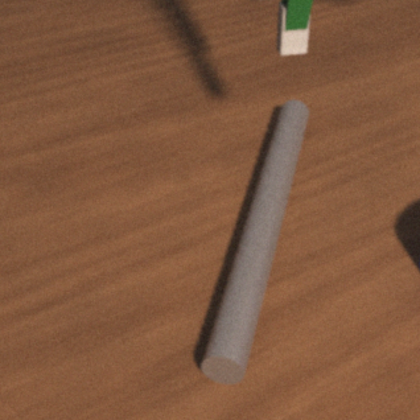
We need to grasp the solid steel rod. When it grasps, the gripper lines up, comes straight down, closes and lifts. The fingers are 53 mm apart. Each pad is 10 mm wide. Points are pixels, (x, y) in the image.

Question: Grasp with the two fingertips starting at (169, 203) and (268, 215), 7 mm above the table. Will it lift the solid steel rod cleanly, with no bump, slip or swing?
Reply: No
